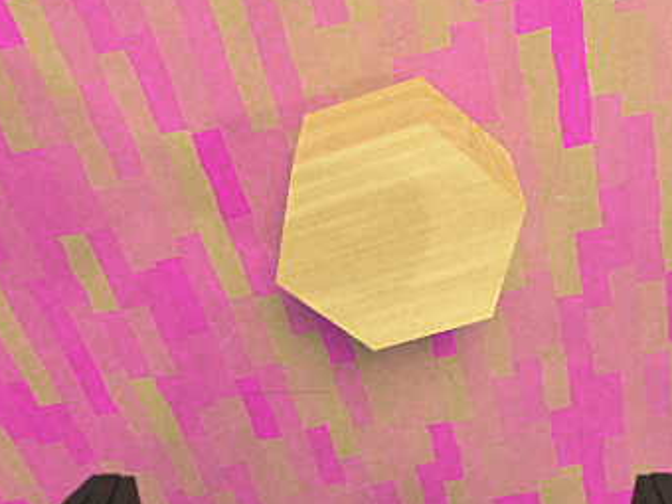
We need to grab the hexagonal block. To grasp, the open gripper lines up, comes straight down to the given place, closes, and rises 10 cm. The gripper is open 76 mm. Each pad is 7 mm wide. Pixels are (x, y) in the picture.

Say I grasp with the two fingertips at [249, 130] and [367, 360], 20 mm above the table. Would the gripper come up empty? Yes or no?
Yes
